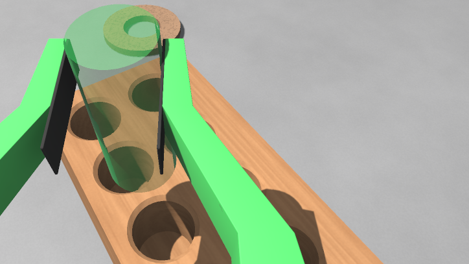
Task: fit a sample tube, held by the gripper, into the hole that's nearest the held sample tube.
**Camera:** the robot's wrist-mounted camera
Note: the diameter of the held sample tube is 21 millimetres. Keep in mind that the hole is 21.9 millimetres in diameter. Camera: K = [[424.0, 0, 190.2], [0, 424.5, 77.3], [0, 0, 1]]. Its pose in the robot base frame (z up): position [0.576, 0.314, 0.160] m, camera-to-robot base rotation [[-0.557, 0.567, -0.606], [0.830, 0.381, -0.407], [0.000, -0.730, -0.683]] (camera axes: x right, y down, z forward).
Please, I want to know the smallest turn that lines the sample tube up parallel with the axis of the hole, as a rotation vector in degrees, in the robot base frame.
[1, -6, 0]
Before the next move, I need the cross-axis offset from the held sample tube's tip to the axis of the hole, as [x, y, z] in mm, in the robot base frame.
[3.1, 8.7, 0.0]
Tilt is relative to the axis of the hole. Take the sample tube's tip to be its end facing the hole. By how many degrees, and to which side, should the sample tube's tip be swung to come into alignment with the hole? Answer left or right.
3 degrees, left
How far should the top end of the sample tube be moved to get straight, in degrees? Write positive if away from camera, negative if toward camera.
+5°
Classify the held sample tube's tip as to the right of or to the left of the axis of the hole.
left
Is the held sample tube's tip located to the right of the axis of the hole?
no
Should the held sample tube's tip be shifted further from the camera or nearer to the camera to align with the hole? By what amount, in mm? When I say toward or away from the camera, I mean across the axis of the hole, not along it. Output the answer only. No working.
8 mm nearer
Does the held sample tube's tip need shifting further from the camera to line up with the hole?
no
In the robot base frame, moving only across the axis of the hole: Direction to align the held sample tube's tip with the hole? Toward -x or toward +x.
+x
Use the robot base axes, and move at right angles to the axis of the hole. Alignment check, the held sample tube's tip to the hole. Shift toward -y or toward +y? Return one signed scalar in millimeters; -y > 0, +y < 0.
-9
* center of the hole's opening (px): [163, 226]
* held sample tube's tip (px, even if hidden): [143, 163]
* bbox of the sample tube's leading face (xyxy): [113, 137, 173, 190]
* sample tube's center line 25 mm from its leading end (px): [131, 115]
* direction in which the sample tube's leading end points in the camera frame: [0.04, 0.66, 0.75]
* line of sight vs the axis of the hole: 28 deg
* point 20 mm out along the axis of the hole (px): [160, 195]
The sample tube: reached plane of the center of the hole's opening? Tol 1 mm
no
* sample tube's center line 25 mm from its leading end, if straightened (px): [136, 109]
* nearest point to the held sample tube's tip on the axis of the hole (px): [159, 183]
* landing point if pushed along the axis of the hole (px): [149, 207]
